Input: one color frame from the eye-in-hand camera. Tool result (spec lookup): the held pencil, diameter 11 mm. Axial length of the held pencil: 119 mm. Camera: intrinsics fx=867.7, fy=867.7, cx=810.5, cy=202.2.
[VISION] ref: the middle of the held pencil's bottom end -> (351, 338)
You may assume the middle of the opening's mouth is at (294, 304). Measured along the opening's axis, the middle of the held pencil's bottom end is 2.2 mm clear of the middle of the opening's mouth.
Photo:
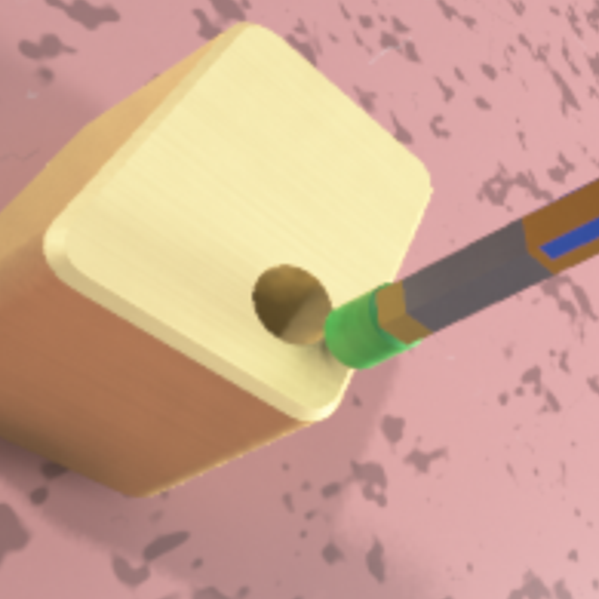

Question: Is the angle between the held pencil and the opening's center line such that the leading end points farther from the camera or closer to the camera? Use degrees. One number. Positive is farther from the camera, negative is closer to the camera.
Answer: 2
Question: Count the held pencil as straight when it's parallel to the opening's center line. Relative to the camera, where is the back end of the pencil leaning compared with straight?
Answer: Toward the camera
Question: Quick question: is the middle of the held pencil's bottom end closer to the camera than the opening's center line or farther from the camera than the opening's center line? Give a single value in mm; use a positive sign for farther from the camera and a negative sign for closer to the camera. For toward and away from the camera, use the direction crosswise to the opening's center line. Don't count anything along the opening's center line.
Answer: 3.9
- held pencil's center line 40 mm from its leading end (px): (540, 244)
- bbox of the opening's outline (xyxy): [252, 264, 332, 345]
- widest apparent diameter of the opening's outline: 88 px
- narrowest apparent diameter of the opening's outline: 72 px
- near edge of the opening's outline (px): (259, 320)
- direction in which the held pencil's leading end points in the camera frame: [-0.86, 0.39, 0.32]
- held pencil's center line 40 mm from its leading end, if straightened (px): (545, 243)
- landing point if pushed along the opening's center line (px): (341, 343)
